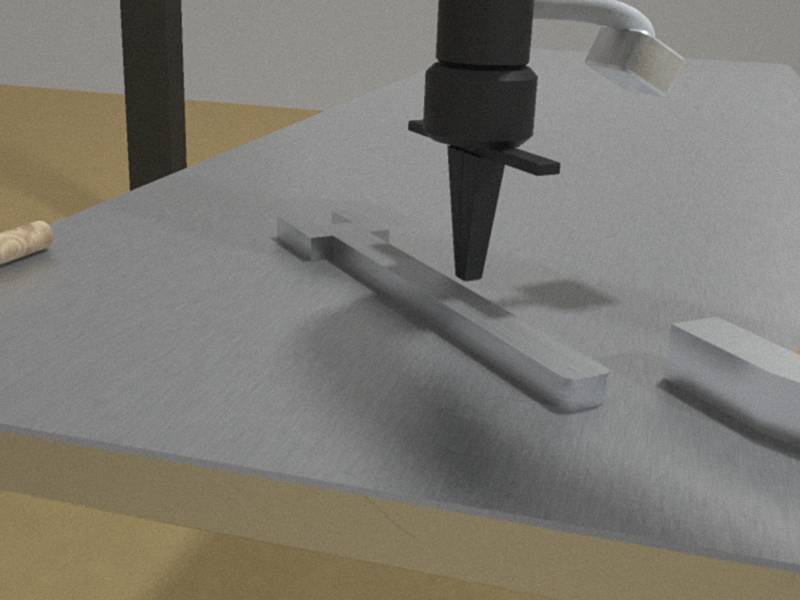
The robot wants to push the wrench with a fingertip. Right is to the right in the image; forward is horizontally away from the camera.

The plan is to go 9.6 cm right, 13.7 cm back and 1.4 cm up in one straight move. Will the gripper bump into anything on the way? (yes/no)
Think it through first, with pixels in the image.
Path of the gripper's tip: (468, 278) to (721, 356)
Height above the table: 0.7 cm to 2.2 cm
After 13.3 cm, a finger hits the hammer at (672, 324).
Answer: yes
